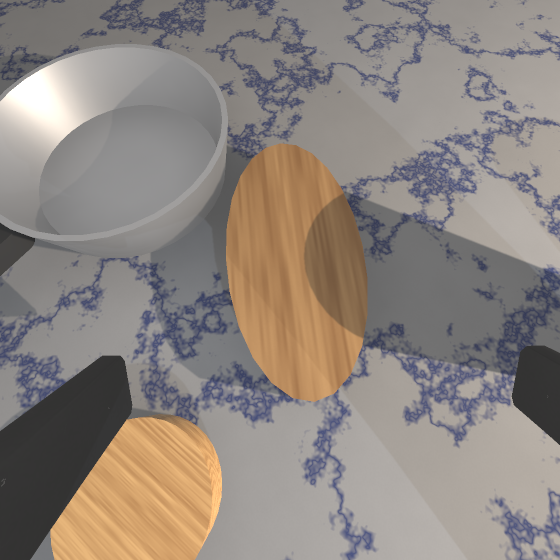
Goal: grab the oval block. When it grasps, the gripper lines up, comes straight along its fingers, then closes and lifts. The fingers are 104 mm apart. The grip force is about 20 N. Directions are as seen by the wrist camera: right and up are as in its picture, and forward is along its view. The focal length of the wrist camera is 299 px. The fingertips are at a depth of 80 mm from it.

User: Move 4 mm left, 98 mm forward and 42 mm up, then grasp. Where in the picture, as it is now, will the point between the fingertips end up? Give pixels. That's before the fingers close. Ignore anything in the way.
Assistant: [291, 254]

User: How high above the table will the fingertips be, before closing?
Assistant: 8 mm

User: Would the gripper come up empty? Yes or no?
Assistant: No

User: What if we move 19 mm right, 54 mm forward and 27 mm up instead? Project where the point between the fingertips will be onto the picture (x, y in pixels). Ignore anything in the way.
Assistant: [346, 278]

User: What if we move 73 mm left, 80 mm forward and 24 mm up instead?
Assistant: [165, 285]

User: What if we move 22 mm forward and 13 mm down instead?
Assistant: [312, 393]

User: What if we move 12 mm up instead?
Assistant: [321, 335]

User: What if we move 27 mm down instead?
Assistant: [321, 477]

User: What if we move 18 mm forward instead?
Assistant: [313, 360]

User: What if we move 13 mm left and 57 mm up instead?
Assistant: [273, 168]

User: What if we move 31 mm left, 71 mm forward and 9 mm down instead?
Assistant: [241, 349]
